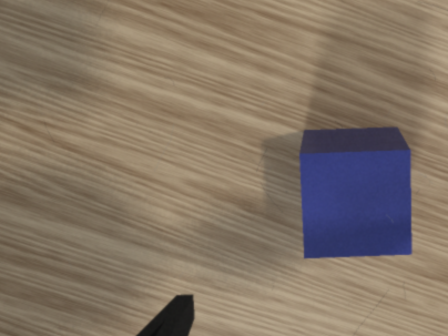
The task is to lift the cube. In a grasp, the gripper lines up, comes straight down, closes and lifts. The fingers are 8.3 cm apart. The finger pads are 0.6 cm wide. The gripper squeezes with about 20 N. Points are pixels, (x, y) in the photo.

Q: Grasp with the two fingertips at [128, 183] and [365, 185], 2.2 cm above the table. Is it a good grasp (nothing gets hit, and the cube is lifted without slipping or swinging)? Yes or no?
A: No
